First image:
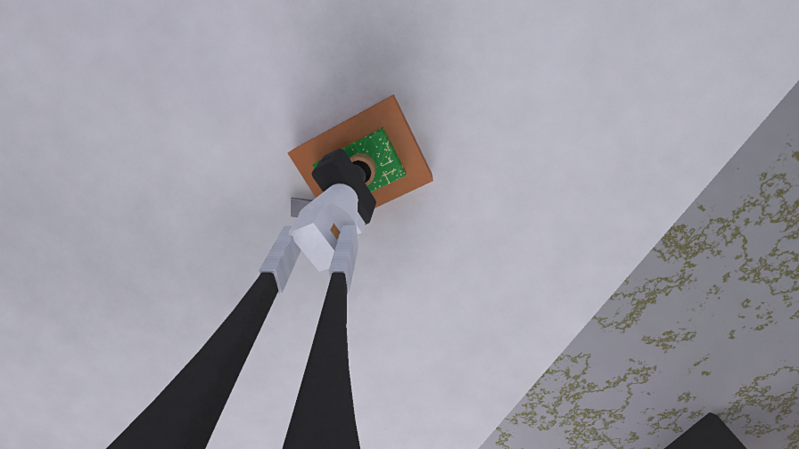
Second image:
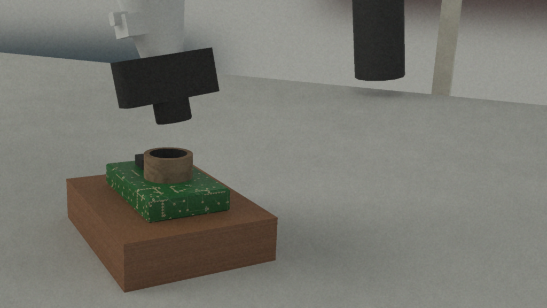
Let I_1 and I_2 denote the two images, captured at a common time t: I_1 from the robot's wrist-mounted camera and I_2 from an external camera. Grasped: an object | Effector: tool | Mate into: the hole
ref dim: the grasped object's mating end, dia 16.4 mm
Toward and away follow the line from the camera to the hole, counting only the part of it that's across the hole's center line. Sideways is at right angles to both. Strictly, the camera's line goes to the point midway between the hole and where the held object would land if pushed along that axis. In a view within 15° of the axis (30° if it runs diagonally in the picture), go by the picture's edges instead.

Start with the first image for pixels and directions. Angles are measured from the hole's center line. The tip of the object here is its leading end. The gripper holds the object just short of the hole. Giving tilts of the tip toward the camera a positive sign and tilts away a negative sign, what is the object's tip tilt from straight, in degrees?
+12°
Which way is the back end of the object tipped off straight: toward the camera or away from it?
The back end is tipped away from the camera.
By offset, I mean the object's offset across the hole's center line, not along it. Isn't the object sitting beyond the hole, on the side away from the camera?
No
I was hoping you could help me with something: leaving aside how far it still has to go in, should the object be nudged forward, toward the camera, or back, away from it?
back
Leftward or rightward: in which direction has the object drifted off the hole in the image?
Leftward
